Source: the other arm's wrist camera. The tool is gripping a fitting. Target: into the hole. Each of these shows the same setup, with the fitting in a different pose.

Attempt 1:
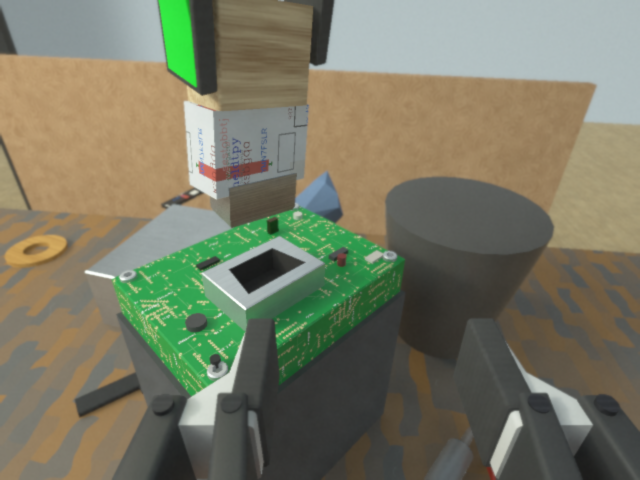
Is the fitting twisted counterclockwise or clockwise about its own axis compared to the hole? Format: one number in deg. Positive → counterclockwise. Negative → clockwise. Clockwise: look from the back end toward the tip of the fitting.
0.0
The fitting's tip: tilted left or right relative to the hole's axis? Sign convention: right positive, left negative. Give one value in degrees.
-4.1
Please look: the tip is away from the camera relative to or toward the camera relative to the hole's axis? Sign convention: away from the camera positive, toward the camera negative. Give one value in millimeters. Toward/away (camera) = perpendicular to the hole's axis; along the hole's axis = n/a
-3
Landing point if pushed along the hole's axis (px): (254, 272)

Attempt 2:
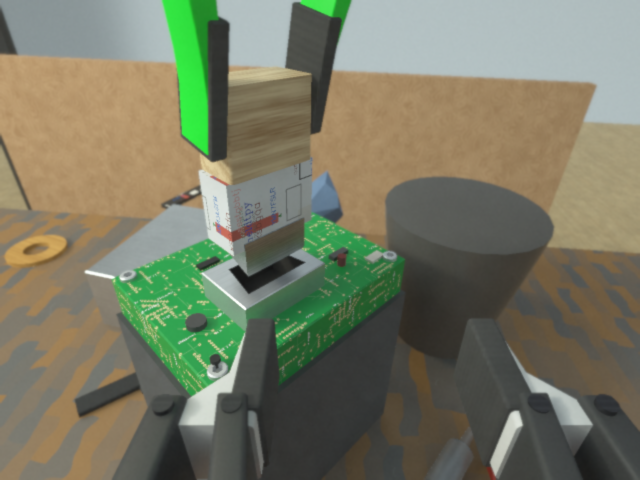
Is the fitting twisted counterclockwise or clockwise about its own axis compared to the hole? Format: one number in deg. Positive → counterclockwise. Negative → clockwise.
0.0
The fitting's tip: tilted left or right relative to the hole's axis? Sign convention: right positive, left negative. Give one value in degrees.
0.0
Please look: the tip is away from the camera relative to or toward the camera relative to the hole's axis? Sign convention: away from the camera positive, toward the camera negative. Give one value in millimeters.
0
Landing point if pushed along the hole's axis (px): (264, 267)

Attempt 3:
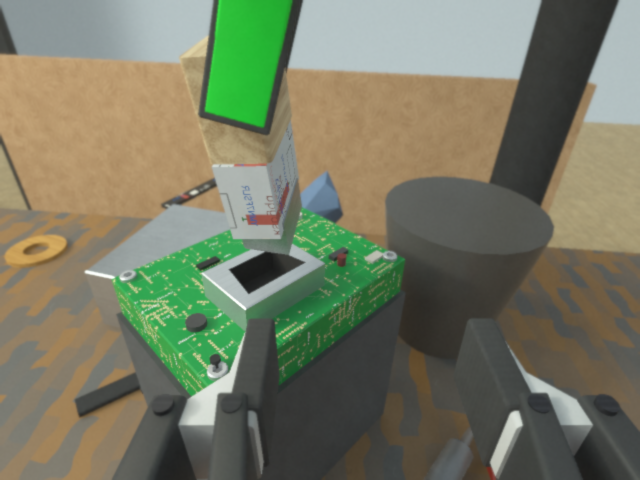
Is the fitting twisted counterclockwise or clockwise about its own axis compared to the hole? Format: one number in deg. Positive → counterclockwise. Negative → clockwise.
37.8
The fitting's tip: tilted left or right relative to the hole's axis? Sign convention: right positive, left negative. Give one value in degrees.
7.5
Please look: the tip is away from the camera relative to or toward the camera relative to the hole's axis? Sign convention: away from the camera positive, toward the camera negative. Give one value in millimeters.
-4
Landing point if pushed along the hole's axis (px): (276, 272)

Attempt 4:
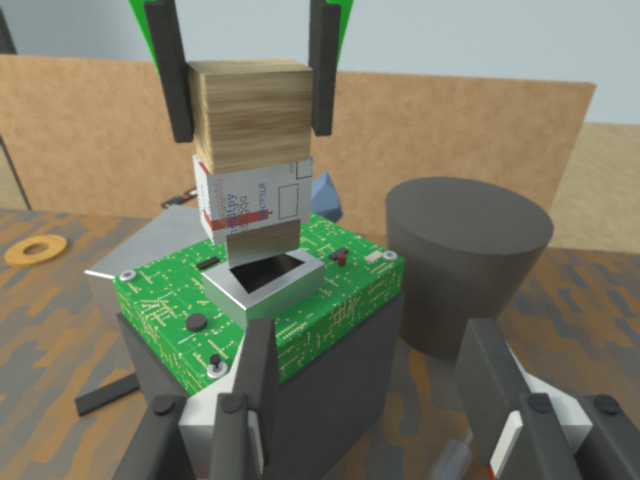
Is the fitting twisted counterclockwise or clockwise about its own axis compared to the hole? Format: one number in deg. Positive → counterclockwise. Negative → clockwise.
-16.2
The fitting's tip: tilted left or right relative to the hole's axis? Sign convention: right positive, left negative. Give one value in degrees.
-1.7
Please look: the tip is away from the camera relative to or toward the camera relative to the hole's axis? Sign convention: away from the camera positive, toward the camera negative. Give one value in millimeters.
0
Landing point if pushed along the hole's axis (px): (258, 268)

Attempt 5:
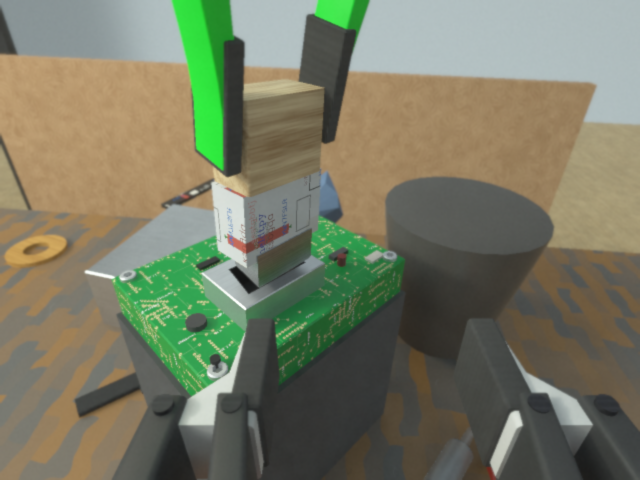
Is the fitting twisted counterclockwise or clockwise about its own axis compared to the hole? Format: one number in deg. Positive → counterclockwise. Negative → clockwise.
4.2
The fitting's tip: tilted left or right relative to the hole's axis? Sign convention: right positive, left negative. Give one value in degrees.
-1.8
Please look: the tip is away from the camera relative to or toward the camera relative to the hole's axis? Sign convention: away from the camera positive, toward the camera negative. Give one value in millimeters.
-3
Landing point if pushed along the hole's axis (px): (271, 271)

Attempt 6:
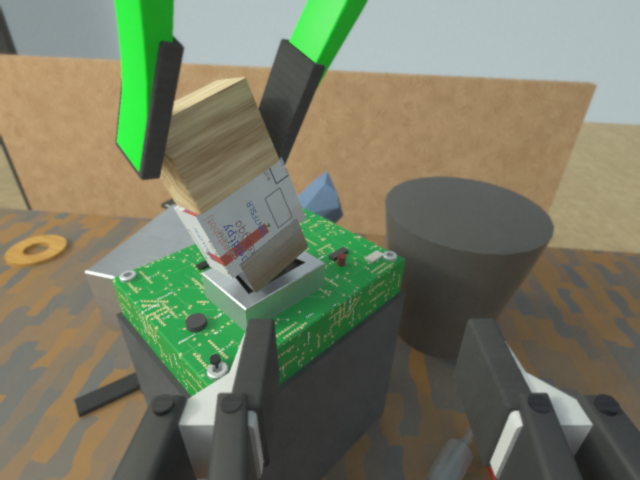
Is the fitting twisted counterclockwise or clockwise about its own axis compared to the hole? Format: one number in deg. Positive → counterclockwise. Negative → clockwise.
0.0
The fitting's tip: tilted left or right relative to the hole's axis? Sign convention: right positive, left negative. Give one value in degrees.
19.5
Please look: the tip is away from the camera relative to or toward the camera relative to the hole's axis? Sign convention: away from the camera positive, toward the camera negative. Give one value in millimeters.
-4
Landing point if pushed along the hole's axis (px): (271, 273)
